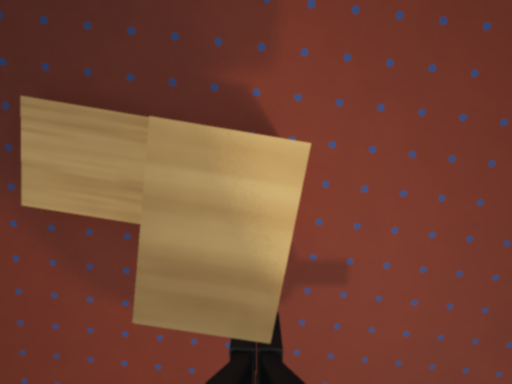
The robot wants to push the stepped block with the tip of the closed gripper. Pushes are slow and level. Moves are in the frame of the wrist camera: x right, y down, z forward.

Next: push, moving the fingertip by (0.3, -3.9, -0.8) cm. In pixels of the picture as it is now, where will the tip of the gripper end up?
(265, 237)

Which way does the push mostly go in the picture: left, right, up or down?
up

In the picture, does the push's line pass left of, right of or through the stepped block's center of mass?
Right of it

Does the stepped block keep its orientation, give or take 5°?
No.
